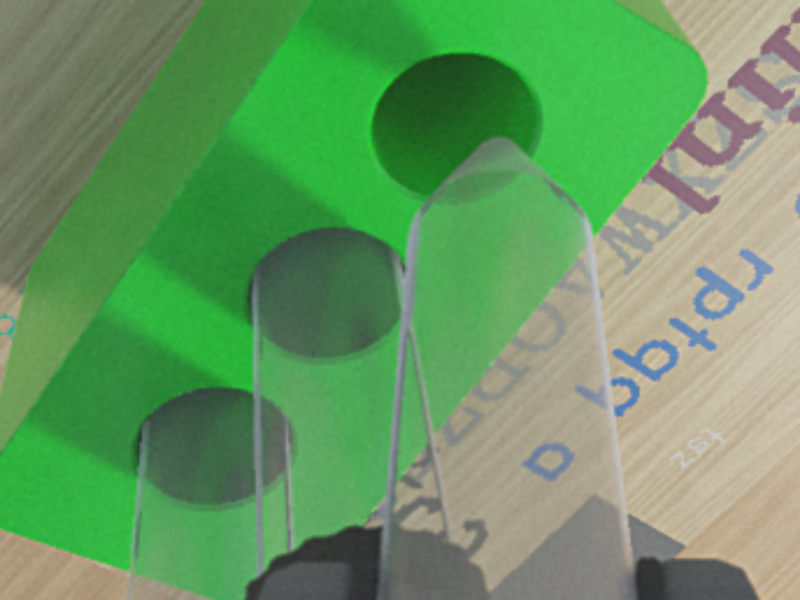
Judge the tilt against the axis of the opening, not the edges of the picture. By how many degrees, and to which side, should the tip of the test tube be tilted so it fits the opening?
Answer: 10° to the left
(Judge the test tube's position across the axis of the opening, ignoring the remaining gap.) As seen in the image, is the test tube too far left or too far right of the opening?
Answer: Too far right
